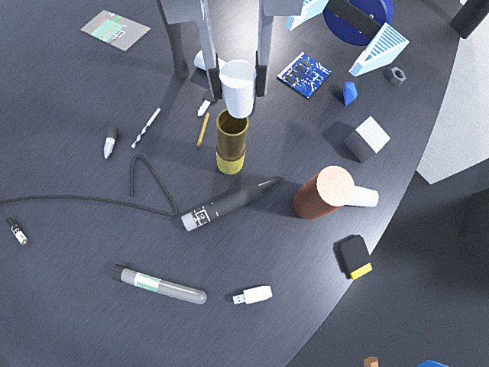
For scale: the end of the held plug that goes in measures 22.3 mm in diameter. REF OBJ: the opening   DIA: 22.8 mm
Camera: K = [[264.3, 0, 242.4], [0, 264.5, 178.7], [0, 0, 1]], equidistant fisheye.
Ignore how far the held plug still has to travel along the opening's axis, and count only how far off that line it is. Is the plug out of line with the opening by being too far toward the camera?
No
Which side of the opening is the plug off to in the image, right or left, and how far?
Right, 4.8 mm
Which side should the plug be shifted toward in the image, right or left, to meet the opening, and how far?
Left, 4.8 mm
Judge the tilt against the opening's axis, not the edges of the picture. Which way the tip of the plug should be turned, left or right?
It should be turned to the left.
